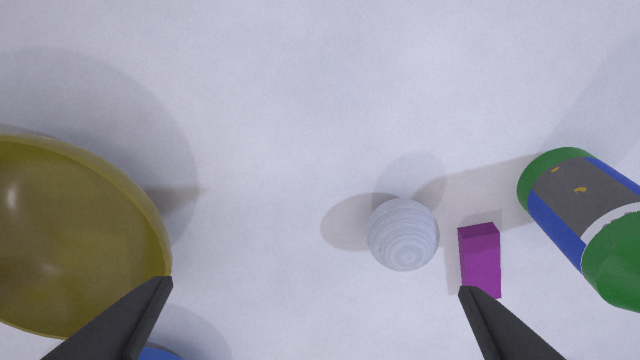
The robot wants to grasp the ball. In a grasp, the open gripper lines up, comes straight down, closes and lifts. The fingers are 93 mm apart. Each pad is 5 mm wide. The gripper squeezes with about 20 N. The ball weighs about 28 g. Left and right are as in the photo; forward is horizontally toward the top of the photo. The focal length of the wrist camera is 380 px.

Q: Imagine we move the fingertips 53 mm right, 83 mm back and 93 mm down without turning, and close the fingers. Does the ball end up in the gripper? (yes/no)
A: no

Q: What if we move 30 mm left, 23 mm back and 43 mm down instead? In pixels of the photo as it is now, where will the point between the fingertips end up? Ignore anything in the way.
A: (253, 254)

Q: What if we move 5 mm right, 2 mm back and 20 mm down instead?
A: (331, 252)

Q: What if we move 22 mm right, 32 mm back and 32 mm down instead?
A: (368, 289)

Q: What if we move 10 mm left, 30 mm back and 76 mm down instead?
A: (301, 227)

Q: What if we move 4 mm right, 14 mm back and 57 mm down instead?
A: (327, 221)

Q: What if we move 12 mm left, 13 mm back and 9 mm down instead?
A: (284, 294)

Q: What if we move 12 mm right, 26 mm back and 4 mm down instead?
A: (350, 331)
